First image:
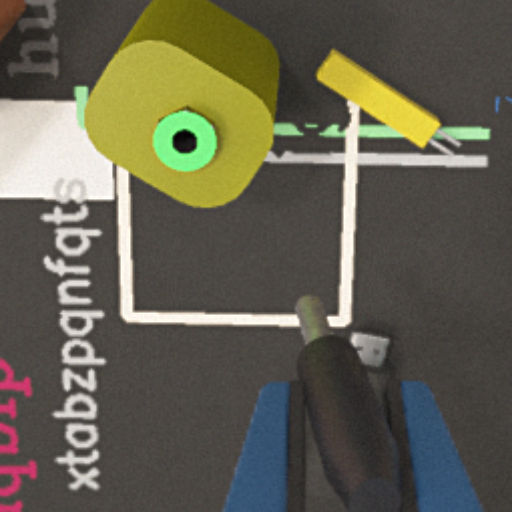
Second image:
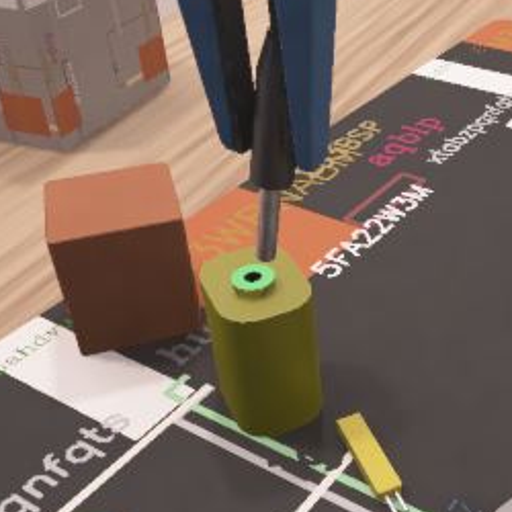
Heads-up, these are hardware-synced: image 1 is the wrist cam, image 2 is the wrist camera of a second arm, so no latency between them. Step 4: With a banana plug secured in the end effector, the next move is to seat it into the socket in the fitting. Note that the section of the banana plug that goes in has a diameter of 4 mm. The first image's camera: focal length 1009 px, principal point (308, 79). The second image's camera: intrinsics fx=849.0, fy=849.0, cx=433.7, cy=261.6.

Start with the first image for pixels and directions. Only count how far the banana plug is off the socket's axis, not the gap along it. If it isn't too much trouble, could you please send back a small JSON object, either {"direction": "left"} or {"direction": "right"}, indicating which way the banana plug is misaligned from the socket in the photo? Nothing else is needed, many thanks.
{"direction": "right"}
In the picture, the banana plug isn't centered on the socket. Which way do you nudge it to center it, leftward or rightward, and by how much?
Leftward, 22.2 mm
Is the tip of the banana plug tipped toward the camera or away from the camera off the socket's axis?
Away
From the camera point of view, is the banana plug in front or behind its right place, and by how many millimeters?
Behind, 13.8 mm
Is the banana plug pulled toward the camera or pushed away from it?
pushed
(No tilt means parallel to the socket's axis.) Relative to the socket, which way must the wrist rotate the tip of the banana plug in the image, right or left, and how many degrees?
Right, 7 degrees
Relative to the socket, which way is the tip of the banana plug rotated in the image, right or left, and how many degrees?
Left, 7 degrees
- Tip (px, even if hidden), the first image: (308, 306)
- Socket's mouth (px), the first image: (184, 141)
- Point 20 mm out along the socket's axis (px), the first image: (168, 191)
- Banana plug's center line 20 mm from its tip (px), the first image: (331, 372)
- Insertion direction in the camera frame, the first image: [0.00, -0.30, 0.96]
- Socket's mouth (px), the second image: (252, 277)
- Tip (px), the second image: (265, 258)
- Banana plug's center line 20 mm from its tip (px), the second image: (272, 170)
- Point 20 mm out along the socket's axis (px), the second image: (242, 204)
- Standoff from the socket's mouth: 22.5 mm
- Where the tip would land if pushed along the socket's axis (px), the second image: (276, 344)
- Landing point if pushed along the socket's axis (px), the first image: (308, 237)
